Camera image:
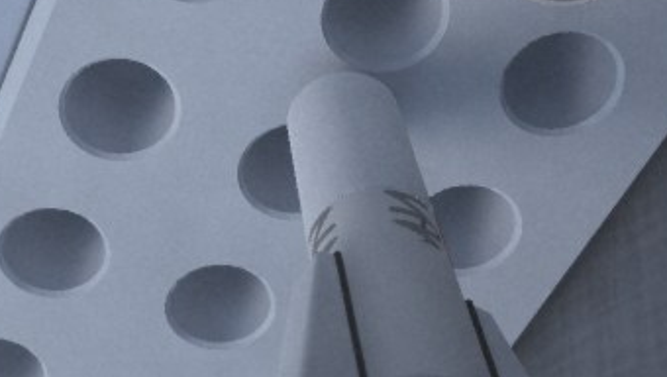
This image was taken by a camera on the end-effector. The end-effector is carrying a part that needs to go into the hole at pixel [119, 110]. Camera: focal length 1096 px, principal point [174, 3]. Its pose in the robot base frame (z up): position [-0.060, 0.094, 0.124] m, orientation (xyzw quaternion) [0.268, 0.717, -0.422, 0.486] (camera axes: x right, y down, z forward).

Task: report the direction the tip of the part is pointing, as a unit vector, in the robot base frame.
[0.07, -1.00, 0.00]

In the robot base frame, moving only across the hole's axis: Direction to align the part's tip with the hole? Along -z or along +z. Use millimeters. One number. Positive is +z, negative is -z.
+33.1

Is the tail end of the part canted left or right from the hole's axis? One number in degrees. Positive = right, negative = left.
0

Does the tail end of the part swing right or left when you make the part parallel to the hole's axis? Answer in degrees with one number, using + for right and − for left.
0

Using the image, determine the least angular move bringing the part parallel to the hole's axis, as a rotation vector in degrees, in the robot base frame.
[0, 0, 0]

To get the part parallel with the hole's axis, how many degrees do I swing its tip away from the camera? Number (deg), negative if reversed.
0

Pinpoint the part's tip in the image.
[342, 119]

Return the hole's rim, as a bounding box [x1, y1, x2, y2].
[63, 61, 175, 156]

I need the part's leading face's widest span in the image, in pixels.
112

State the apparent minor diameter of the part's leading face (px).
93

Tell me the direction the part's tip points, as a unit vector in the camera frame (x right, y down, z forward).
[0.00, -0.45, 0.89]

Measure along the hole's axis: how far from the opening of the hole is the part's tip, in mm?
6.6 mm

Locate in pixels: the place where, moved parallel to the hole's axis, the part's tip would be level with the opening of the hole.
[337, 97]

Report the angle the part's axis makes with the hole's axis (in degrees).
0
